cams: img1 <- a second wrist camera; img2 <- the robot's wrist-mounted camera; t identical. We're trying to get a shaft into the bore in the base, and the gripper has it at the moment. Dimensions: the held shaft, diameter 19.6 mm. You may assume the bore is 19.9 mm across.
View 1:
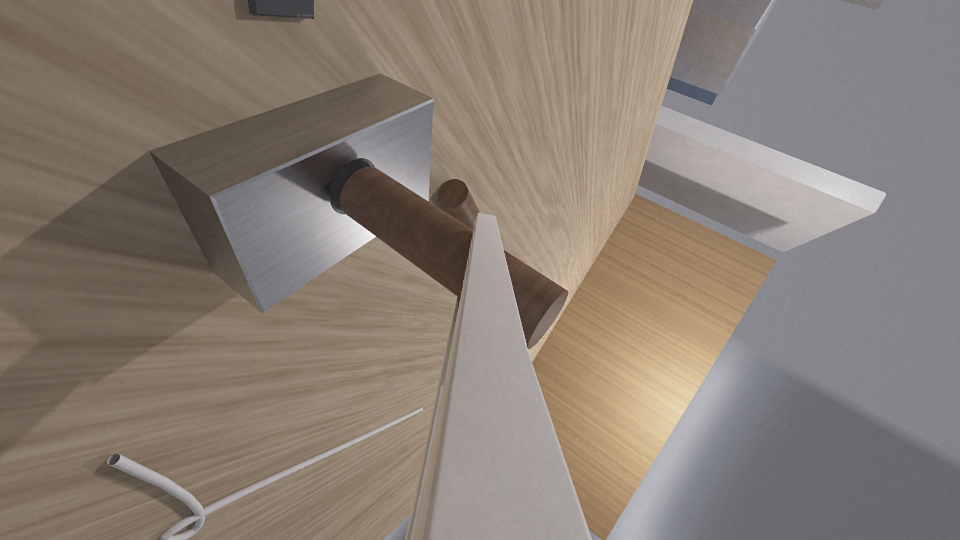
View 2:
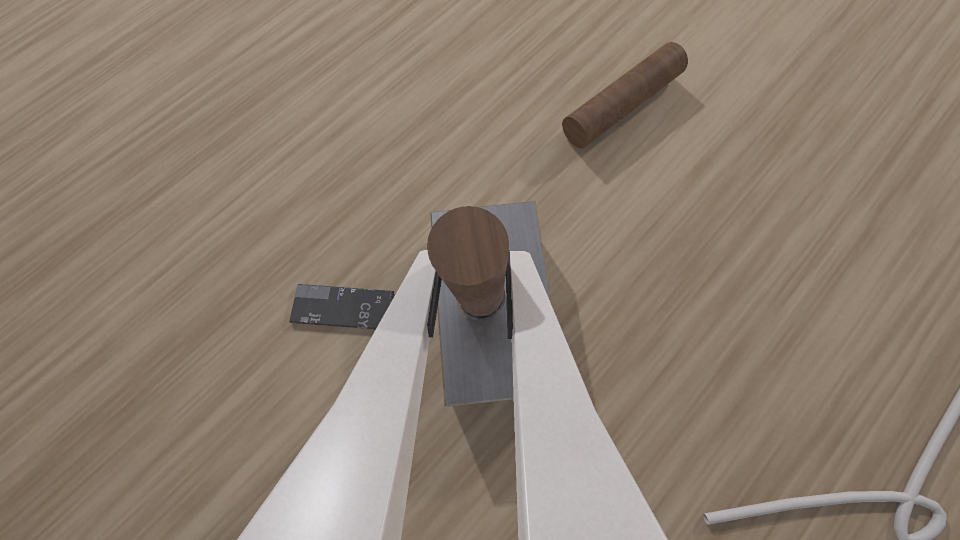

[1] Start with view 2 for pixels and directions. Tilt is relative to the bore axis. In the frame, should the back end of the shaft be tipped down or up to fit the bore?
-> up
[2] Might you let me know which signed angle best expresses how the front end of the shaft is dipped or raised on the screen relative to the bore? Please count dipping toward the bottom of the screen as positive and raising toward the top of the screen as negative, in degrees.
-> -4°
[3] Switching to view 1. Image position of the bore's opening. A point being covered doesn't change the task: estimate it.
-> [354, 187]
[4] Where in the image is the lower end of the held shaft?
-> [363, 192]
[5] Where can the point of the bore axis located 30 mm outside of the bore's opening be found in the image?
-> [417, 226]
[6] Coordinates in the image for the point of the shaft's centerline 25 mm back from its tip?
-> [413, 227]
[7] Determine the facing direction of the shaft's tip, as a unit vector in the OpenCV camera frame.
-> [-0.77, -0.52, 0.37]
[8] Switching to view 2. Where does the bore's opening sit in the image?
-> [480, 295]
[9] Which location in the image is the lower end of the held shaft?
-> [480, 293]
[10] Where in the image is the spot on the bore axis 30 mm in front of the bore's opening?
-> [478, 278]
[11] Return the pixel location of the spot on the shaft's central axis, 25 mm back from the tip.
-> [477, 283]
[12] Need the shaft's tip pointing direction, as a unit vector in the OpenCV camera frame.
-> [0.04, 0.22, 0.97]
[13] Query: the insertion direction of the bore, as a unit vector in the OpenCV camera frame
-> [0.03, 0.29, 0.96]
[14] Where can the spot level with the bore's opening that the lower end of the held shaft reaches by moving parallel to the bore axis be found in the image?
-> [480, 295]
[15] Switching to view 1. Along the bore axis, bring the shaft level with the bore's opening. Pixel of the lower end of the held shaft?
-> [354, 187]
